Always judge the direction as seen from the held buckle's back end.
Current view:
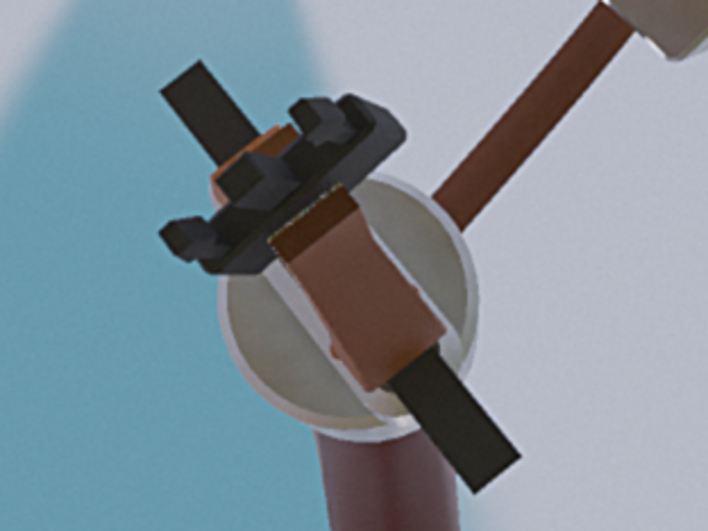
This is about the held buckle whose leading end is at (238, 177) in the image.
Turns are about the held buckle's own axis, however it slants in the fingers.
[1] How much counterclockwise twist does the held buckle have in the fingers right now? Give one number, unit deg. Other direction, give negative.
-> 0
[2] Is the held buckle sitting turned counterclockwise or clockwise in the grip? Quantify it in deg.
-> 0°
